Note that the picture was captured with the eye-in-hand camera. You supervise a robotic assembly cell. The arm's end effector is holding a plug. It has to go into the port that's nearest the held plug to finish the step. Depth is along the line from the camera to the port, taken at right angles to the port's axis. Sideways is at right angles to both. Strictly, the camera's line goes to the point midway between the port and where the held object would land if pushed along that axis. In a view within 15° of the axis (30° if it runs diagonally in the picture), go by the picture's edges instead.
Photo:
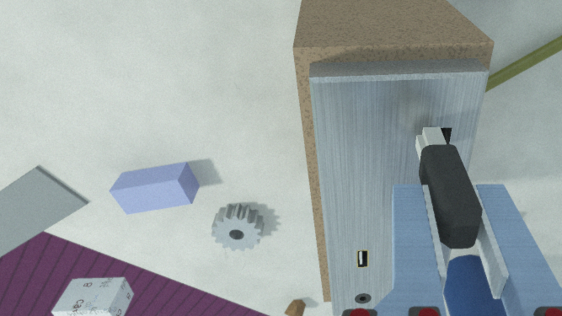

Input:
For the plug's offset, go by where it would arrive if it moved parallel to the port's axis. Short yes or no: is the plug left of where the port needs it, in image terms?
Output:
Yes
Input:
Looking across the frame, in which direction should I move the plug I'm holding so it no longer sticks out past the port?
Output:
To the right.
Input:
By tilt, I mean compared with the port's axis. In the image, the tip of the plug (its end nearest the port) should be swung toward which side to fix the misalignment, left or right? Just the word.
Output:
left
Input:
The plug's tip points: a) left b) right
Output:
b
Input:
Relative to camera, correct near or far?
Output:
Far
